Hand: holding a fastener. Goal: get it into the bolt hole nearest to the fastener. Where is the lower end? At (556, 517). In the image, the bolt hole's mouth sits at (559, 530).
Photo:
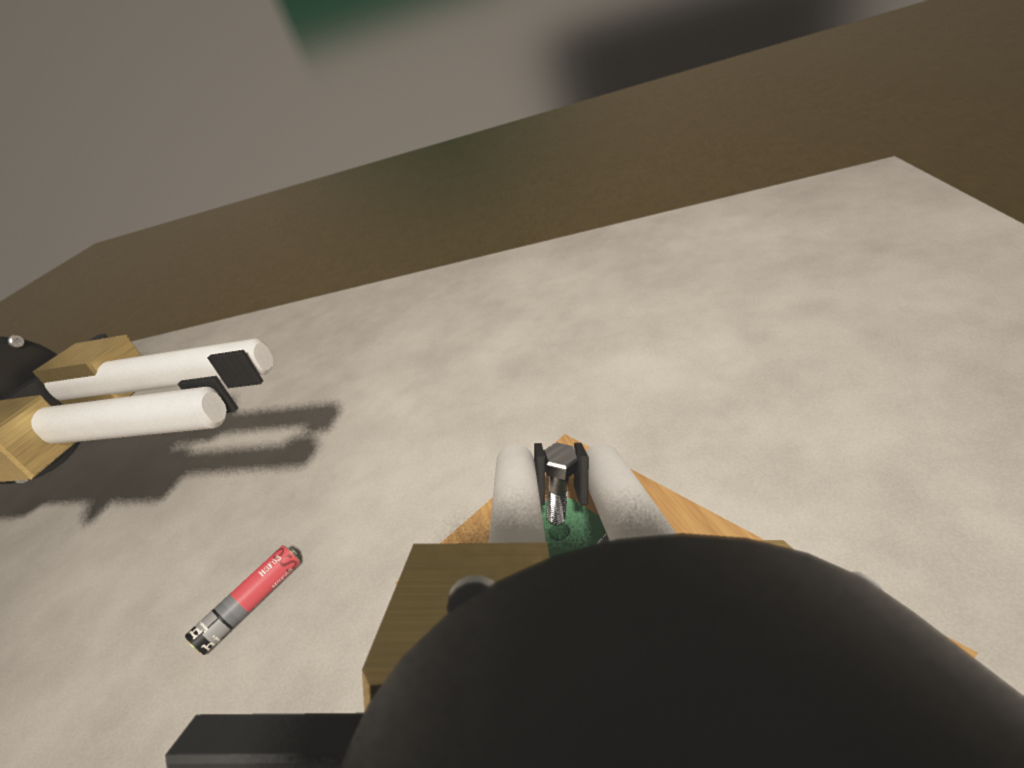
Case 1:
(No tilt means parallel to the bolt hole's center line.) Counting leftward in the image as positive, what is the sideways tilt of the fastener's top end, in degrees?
-14°

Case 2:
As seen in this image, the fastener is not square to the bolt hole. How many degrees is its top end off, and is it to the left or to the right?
14 degrees, to the right

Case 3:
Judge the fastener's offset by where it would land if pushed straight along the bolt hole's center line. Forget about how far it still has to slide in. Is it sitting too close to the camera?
No

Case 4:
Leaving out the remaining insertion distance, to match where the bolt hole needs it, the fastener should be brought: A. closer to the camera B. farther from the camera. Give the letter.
A

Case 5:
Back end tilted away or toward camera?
toward

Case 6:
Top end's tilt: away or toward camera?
toward
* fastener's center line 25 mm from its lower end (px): (560, 462)
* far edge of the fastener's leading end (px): (553, 510)
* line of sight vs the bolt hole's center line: 38°
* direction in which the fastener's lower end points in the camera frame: [0.01, 0.78, 0.62]
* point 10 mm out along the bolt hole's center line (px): (551, 510)
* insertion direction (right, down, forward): [0.27, 0.77, 0.58]
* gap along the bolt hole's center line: 0.0030 m
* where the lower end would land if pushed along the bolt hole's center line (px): (558, 523)
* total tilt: 15°
